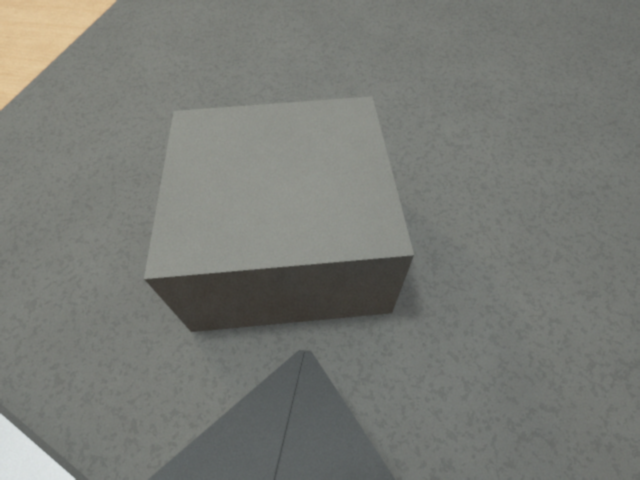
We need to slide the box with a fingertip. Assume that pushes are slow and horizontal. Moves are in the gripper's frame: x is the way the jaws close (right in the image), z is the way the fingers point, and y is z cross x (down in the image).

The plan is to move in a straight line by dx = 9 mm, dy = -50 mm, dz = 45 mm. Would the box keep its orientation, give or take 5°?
No.
